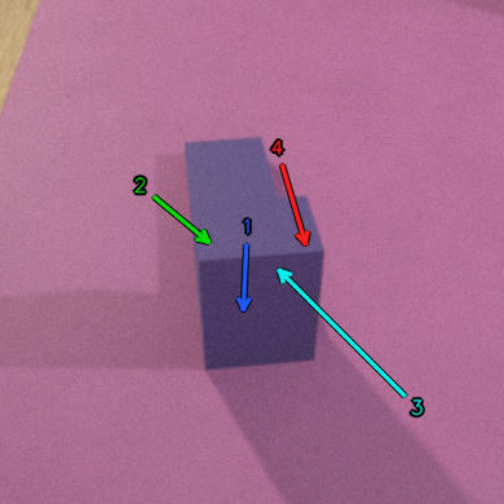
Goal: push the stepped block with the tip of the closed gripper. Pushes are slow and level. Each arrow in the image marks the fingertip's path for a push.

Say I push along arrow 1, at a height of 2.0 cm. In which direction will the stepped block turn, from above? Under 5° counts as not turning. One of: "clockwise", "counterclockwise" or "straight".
straight
